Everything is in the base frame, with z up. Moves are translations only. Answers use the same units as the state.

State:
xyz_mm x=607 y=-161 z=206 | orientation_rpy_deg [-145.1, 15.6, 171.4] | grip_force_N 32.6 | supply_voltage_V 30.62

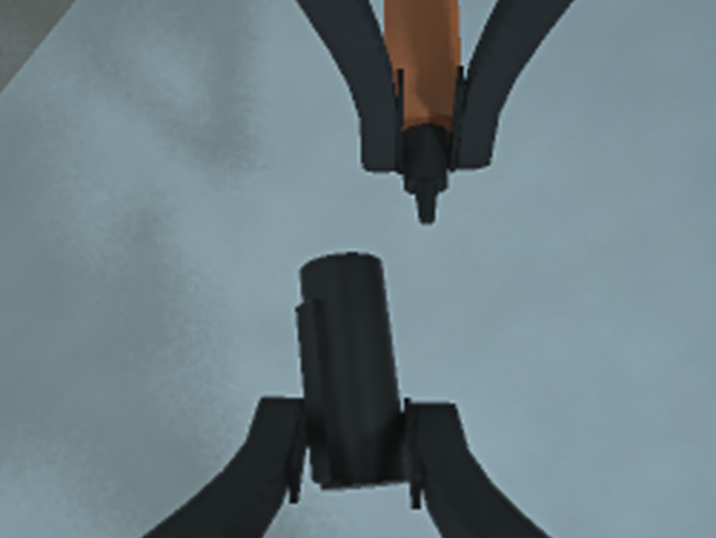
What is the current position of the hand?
x=607 y=-161 z=206
